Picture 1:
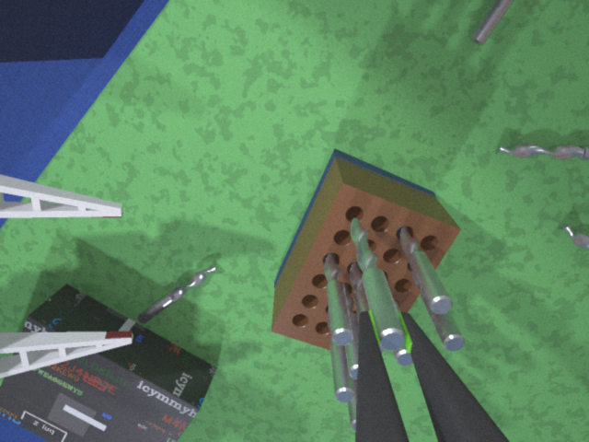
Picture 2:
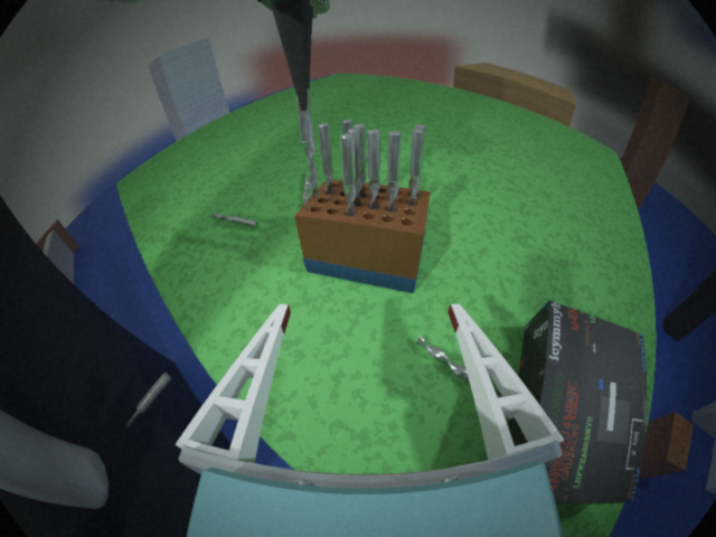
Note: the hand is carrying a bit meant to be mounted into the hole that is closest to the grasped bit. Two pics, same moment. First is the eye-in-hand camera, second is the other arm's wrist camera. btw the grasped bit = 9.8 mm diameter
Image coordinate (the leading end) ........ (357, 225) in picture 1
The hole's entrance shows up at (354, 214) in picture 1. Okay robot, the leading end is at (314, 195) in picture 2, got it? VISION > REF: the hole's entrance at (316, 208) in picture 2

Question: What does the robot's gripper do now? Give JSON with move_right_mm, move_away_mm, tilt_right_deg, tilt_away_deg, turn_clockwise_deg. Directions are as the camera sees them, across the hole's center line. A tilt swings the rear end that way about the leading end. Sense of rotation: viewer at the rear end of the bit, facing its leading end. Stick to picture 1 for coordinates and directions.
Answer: {"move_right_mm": 0.0, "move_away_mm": -0.1, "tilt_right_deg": 0, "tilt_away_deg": 0, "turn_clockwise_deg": 0}
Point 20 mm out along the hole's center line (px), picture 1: (359, 230)
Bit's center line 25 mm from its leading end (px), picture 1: (364, 247)
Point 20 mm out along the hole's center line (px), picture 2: (313, 189)
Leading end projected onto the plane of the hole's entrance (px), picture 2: (316, 208)
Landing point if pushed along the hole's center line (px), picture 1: (354, 215)
